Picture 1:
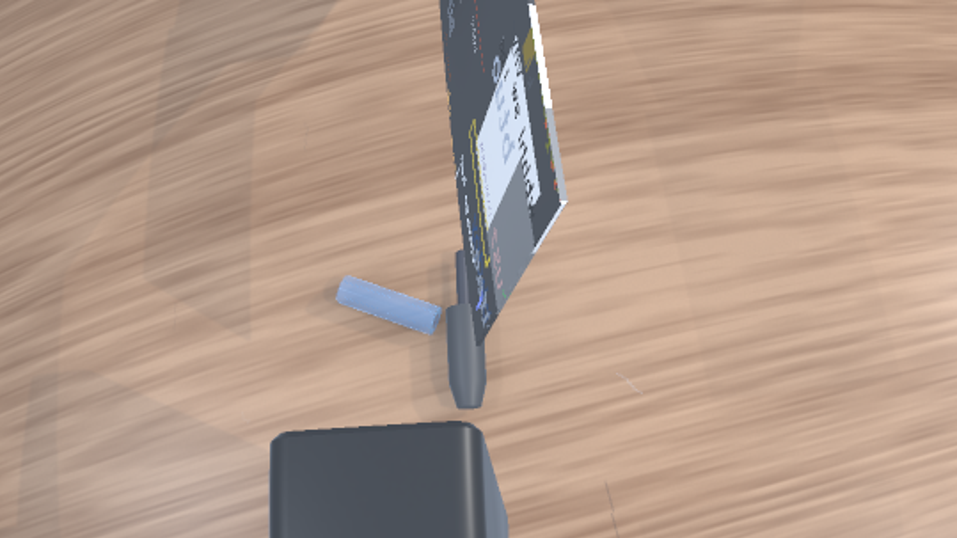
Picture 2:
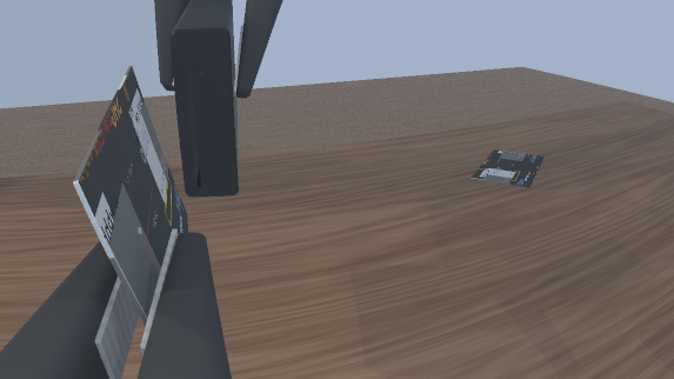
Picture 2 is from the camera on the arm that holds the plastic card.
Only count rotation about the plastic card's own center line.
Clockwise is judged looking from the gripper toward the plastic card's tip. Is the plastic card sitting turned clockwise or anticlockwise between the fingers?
anticlockwise
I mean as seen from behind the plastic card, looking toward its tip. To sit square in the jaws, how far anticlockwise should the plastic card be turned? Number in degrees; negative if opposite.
-16
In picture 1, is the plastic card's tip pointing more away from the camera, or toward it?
toward
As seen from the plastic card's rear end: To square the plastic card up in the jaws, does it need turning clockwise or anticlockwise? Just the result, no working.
clockwise
